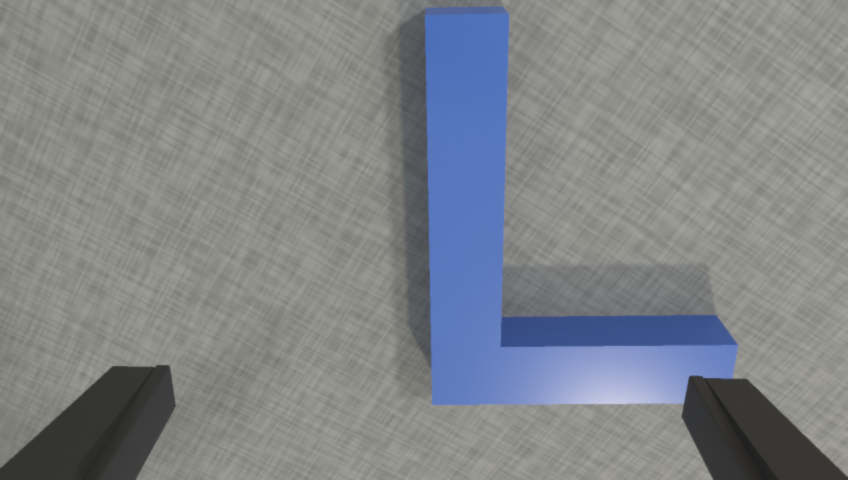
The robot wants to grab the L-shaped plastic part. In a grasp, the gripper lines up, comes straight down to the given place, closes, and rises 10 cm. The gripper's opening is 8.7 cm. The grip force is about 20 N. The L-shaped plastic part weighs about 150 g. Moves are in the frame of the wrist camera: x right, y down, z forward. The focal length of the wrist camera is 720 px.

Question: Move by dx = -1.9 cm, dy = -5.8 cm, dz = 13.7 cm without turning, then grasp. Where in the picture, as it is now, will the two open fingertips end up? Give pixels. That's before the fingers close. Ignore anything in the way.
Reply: (253, 148) and (493, 152)

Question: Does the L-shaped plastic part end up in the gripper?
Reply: No
